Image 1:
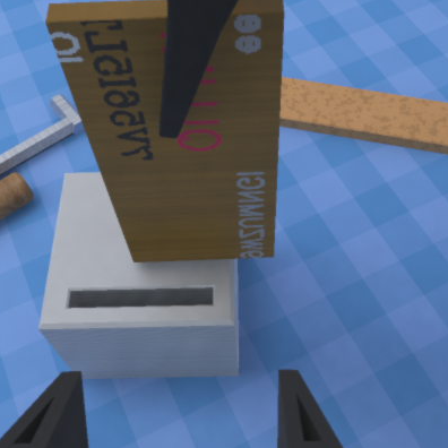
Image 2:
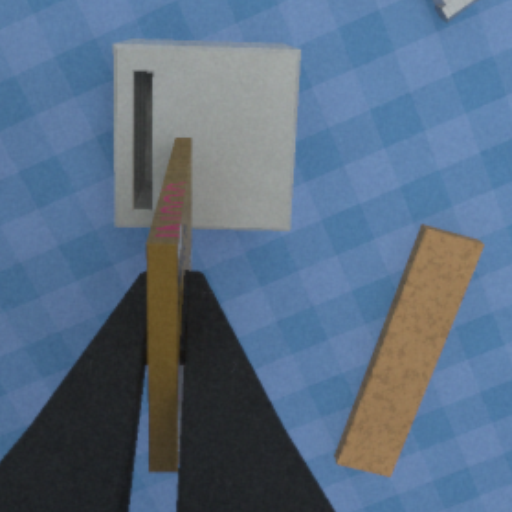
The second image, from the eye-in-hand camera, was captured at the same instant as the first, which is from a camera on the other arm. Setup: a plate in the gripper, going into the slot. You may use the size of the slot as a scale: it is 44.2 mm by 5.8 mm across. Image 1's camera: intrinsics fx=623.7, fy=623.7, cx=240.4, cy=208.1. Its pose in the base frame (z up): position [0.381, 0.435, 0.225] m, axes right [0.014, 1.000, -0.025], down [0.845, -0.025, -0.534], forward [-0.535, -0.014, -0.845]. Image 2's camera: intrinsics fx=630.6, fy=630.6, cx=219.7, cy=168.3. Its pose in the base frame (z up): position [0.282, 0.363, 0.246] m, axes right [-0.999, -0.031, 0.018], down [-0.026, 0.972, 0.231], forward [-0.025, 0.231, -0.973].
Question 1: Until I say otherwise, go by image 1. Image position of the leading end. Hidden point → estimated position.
[203, 252]
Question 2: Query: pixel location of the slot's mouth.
[140, 296]
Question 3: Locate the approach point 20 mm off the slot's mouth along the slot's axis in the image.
[129, 267]
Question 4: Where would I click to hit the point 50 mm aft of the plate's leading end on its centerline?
[188, 156]
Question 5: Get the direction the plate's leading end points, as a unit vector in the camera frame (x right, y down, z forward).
[0.02, 0.53, 0.85]
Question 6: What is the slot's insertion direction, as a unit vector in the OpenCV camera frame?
[0.02, 0.53, 0.85]
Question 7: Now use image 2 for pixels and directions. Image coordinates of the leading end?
[183, 204]
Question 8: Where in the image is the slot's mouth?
[143, 142]
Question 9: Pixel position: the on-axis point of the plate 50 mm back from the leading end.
[175, 264]
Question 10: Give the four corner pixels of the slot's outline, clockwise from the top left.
[133, 71], [152, 72], [151, 210], [133, 209]
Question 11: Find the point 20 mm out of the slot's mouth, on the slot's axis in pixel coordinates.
[135, 156]
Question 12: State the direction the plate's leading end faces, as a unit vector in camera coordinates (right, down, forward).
[-0.02, -0.23, 0.97]
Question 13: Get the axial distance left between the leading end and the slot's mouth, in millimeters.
2.7 mm
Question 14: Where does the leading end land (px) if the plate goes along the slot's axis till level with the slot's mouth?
[184, 202]
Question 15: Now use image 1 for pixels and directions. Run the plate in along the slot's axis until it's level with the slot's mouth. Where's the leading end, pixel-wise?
[204, 256]
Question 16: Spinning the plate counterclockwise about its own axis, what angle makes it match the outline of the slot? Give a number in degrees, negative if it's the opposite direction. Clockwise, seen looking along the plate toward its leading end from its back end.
-1
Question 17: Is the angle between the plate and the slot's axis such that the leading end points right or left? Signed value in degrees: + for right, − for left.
0
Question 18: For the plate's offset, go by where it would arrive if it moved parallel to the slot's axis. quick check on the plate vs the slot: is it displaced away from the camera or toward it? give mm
away from the camera, 7.6 mm
